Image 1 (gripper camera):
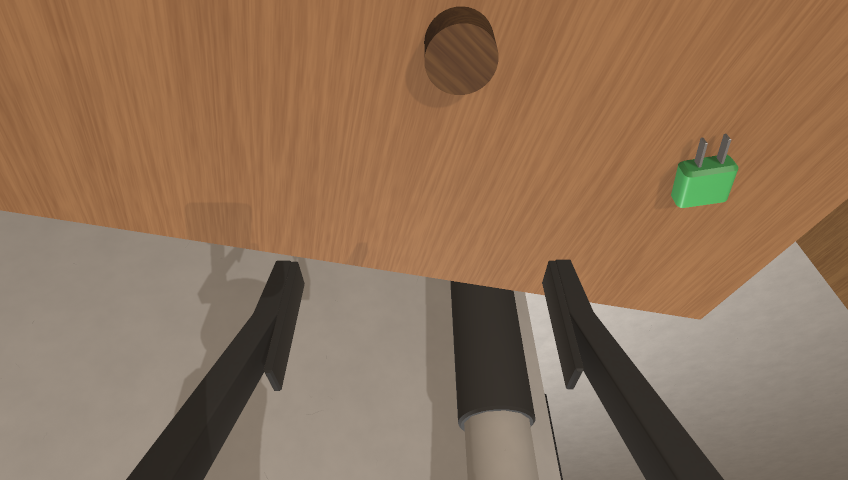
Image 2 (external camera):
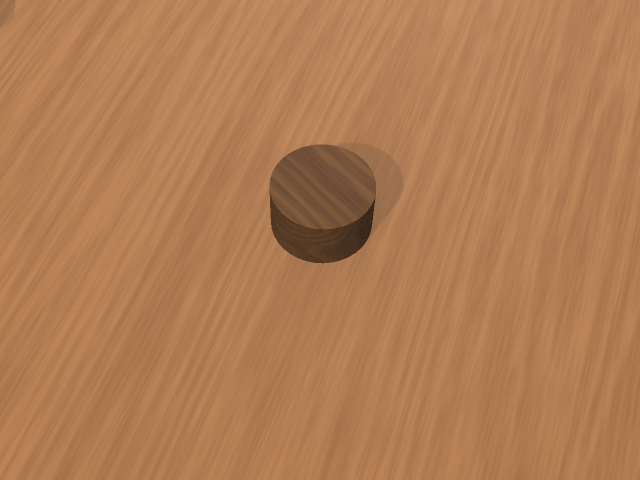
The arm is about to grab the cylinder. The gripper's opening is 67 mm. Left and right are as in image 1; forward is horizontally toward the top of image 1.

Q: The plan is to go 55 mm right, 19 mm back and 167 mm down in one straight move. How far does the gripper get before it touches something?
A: About 142 mm
